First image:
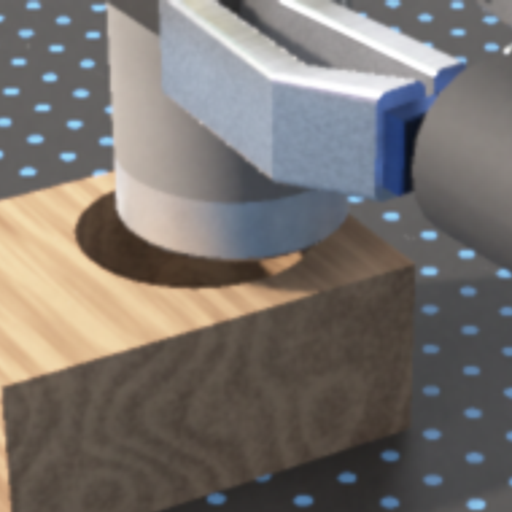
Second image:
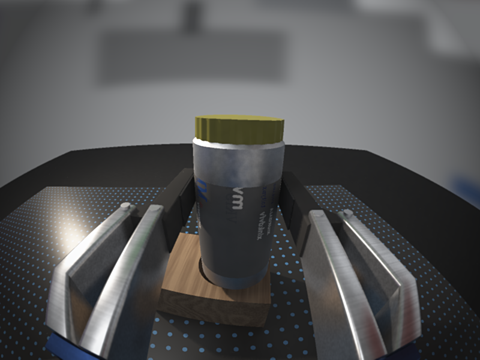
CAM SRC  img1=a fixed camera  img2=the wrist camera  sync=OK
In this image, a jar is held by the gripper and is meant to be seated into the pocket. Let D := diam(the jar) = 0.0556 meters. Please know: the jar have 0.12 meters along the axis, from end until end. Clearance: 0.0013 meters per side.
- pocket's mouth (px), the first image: (195, 230)
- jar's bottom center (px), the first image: (233, 209)
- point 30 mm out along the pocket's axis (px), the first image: (191, 115)
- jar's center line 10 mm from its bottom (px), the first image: (232, 171)
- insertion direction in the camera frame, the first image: [-0.04, 0.77, 0.64]
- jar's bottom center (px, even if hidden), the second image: (235, 265)
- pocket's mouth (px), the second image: (229, 263)
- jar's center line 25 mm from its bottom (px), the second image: (235, 244)
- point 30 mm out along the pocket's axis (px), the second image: (230, 239)
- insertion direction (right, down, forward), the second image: [-0.03, 0.93, 0.37]
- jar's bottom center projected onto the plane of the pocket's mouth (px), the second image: (234, 271)
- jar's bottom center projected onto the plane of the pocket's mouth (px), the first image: (234, 239)

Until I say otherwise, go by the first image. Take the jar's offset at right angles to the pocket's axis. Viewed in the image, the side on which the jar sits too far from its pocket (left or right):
Right

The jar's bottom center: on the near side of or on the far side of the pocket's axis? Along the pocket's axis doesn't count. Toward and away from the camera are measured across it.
near side

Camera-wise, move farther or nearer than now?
Farther
